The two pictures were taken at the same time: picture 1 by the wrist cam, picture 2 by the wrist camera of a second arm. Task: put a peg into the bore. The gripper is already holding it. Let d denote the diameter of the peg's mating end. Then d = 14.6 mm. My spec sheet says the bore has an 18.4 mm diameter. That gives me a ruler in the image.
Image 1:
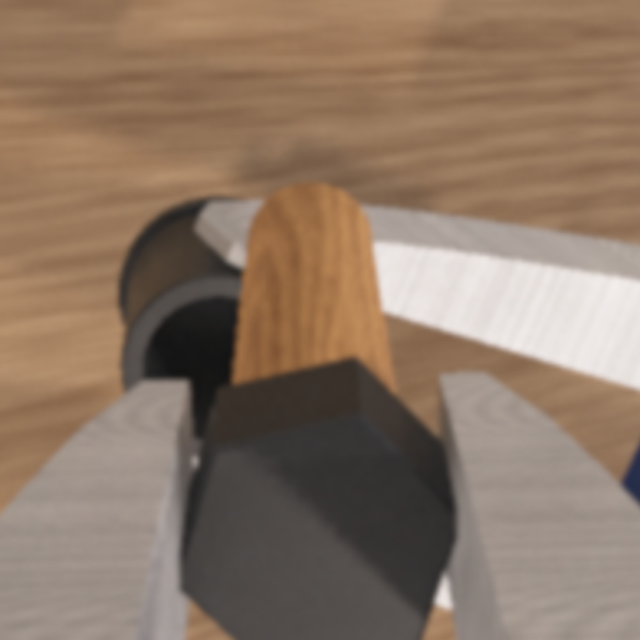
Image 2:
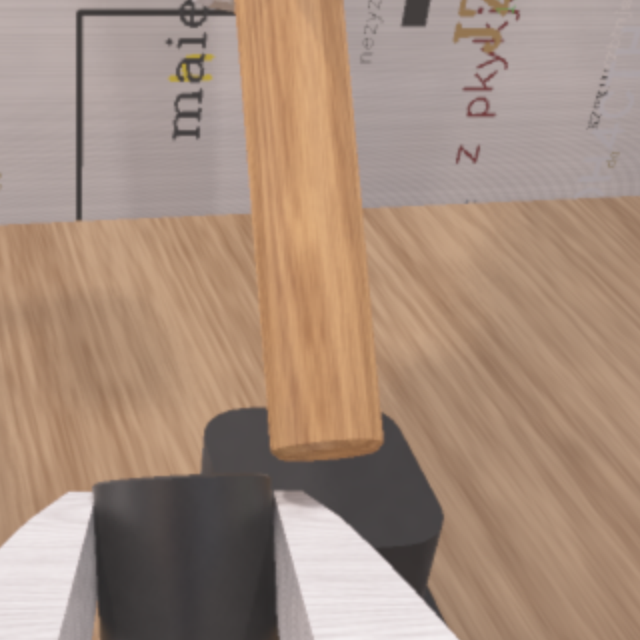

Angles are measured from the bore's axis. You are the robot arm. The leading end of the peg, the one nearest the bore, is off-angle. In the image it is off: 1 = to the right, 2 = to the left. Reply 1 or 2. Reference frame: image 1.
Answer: 1
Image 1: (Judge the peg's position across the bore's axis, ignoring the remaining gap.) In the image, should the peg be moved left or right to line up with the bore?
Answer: Left
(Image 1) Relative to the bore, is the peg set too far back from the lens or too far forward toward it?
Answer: Too far forward toward the lens, 15.0 mm.
